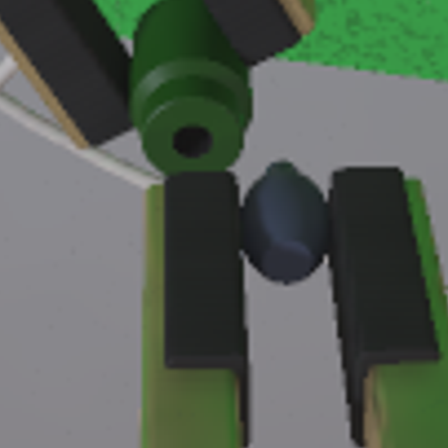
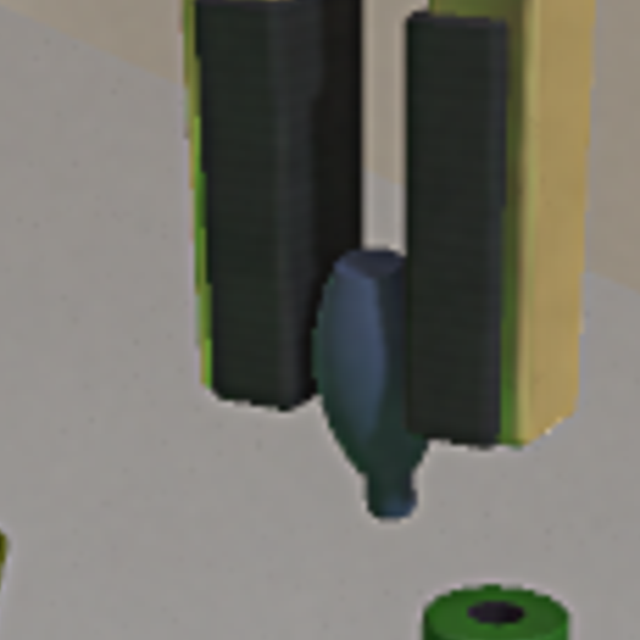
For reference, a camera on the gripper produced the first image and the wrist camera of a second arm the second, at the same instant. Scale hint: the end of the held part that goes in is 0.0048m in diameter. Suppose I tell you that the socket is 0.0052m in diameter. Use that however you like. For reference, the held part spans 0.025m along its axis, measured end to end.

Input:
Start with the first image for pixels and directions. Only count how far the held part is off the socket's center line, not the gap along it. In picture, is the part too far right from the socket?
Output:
Yes
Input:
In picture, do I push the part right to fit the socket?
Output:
No
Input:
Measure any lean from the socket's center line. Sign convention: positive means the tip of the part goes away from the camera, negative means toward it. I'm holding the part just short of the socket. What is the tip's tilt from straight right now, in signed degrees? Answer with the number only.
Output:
13
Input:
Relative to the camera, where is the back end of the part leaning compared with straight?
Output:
Toward the camera
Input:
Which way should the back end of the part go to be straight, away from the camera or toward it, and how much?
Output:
Away from the camera, 13 degrees.
